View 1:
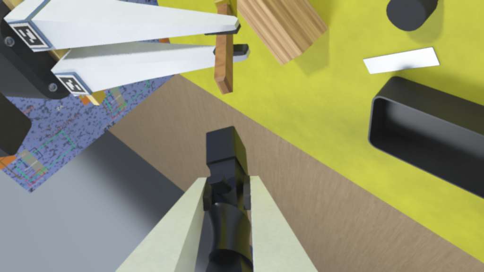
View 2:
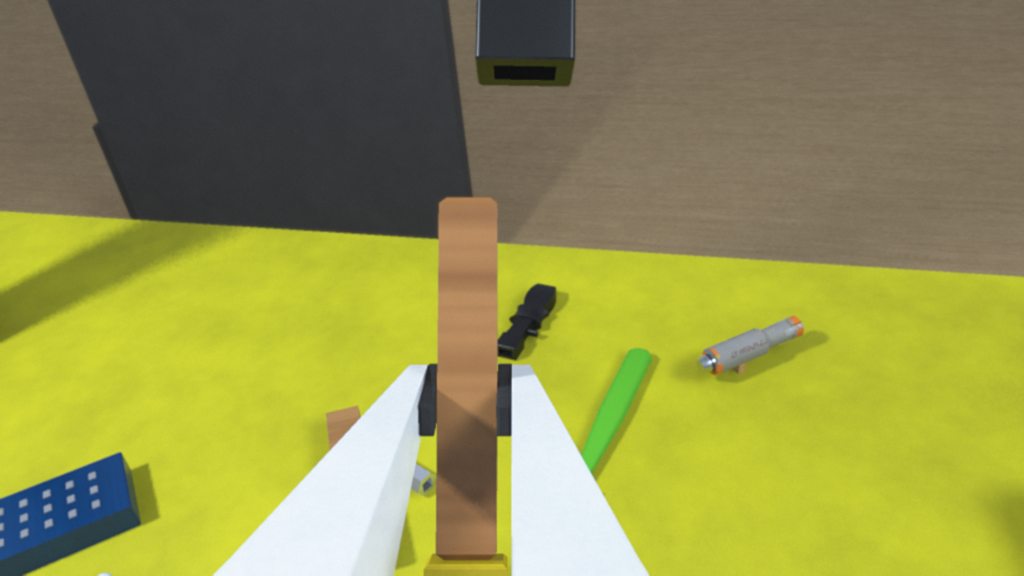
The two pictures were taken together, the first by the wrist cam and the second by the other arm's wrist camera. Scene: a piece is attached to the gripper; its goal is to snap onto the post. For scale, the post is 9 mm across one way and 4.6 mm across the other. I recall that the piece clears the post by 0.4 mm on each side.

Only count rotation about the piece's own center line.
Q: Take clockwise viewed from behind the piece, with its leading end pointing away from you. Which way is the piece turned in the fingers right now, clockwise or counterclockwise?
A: Counterclockwise
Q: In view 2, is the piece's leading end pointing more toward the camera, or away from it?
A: Toward
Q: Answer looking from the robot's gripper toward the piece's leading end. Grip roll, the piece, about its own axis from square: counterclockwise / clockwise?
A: Counterclockwise
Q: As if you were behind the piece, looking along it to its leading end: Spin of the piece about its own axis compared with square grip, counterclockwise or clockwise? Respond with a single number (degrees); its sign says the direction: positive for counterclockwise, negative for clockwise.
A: 16
